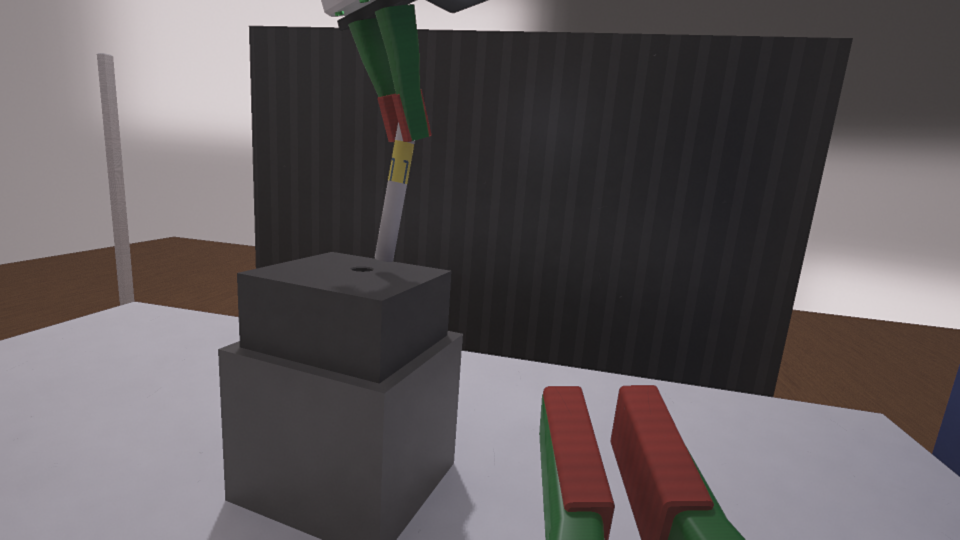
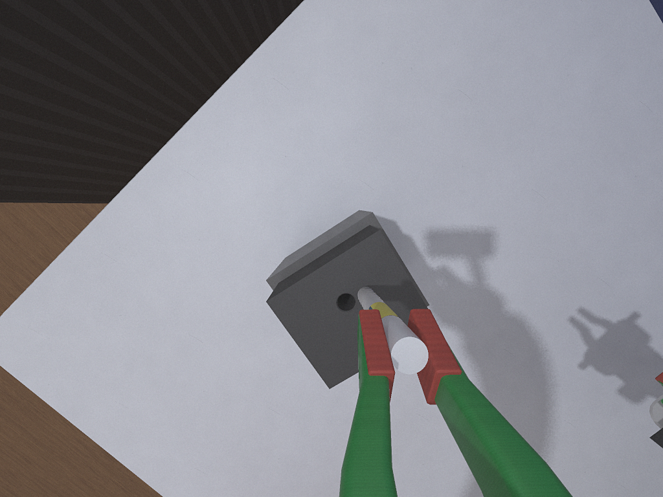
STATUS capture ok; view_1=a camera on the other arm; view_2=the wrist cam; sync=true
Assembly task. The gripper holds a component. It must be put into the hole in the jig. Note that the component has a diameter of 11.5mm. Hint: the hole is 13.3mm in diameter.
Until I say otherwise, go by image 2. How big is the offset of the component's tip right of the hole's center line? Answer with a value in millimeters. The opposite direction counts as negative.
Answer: 14.5
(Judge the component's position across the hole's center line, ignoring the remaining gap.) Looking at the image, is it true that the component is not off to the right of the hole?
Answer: No
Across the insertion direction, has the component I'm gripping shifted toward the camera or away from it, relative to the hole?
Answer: It has shifted toward the camera.
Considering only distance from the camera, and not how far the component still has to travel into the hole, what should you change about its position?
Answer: Move it farther from the camera
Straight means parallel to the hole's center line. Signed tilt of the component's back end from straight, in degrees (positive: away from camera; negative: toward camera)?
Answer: -8.8°
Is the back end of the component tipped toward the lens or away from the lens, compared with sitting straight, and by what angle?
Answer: Toward the lens, 8.8°
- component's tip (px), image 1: (383, 260)
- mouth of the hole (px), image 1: (362, 269)
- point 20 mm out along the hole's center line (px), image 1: (362, 237)
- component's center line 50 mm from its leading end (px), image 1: (398, 179)
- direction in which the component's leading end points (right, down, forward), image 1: [-0.20, 0.97, 0.12]
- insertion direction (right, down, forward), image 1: [-0.07, 0.97, 0.22]
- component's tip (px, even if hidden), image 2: (365, 294)
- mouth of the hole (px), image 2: (346, 302)
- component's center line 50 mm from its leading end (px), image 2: (379, 314)
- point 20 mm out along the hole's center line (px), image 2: (348, 314)
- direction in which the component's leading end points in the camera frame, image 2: [-0.01, -0.01, 1.00]
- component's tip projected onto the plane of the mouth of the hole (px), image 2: (364, 291)
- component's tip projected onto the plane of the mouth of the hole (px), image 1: (383, 272)
